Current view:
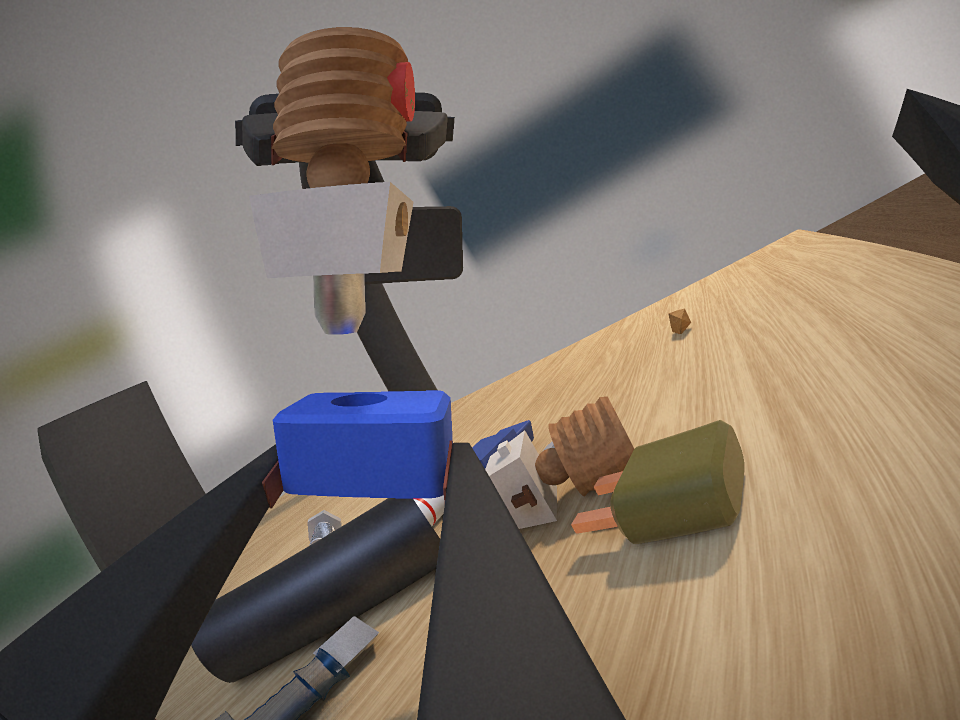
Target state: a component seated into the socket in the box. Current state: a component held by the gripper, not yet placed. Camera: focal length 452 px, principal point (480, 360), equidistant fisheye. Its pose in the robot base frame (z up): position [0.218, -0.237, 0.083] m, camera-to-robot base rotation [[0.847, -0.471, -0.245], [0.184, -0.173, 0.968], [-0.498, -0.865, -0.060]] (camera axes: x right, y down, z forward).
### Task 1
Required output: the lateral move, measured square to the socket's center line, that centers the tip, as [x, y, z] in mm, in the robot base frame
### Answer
[2.8, 1.2, -1.6]
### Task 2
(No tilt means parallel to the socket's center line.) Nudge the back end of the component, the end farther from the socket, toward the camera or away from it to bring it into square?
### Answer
Away from it
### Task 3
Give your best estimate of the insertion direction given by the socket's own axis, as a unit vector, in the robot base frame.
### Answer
[-0.47, -0.03, -0.88]
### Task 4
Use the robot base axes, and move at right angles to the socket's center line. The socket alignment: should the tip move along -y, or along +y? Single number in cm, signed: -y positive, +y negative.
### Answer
-0.12
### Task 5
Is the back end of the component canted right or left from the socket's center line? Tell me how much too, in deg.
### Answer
right, 1 degree
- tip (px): (341, 332)
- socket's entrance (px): (359, 399)
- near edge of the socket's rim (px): (360, 406)
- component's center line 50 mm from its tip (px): (339, 138)
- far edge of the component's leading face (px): (341, 329)
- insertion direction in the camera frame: [0.03, 0.99, 0.14]
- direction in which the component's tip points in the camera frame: [0.00, 0.98, 0.21]
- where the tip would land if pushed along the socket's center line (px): (346, 400)
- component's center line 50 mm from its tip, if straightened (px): (337, 142)
